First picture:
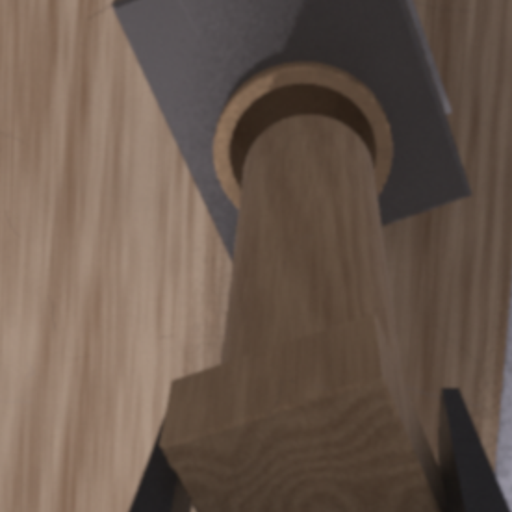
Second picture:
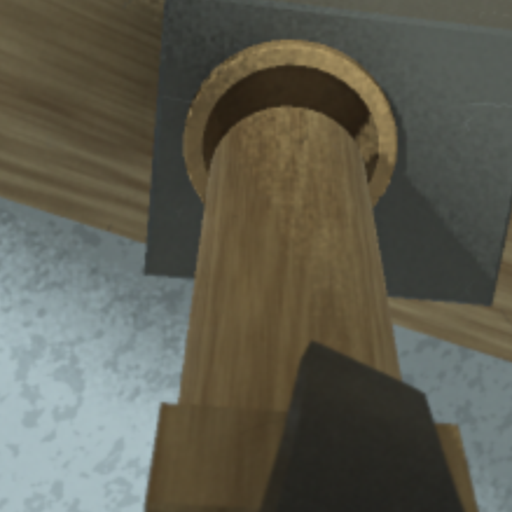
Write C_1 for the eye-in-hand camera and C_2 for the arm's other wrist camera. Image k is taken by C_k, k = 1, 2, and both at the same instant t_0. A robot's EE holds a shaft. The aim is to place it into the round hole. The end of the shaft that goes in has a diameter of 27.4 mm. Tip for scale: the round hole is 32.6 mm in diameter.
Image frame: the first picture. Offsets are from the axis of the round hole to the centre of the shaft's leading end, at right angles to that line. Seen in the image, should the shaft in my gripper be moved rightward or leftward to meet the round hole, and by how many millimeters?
Leftward, 1.2 mm

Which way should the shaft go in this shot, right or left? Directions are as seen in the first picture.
It should go left.
